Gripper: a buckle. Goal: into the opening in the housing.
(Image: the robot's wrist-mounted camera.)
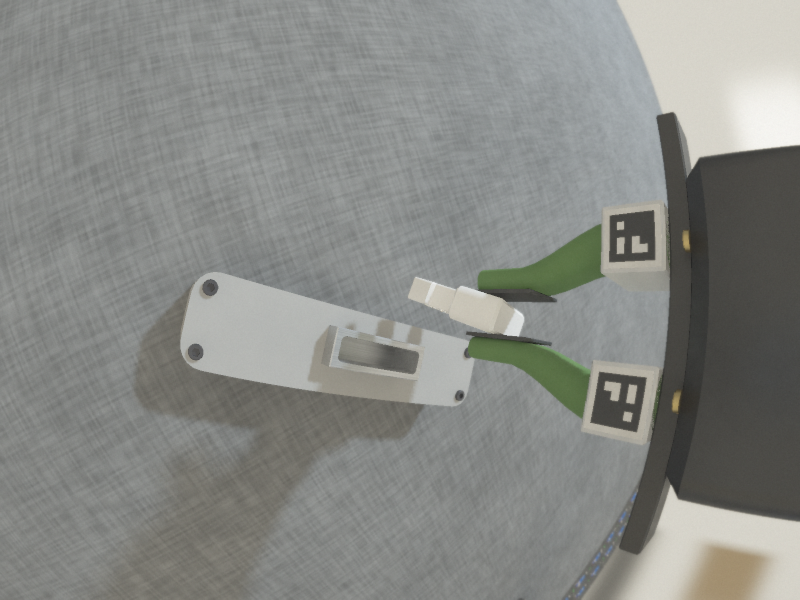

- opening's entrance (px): [381, 356]
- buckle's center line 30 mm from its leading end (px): [504, 321]
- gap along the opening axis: 6.6 mm
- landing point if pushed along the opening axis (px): [419, 295]
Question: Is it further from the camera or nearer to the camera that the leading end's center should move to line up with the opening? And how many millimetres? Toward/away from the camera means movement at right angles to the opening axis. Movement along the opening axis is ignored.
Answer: nearer, 13.9 mm
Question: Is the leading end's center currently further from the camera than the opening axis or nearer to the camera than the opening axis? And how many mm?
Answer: further, 13.9 mm
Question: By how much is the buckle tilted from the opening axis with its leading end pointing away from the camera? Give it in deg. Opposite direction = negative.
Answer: -22.6
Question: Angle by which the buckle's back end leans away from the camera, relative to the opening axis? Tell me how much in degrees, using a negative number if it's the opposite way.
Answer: 22.6
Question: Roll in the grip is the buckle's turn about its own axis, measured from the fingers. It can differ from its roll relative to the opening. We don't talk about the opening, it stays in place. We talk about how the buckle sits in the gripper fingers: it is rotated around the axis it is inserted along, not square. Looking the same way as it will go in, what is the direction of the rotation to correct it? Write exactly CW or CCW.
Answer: CCW
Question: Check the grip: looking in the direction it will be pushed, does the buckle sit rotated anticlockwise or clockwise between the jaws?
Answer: It sits rotated clockwise between the jaws.
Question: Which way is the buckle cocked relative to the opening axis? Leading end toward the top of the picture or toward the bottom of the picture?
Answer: up
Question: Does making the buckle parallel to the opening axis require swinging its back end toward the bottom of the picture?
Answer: no
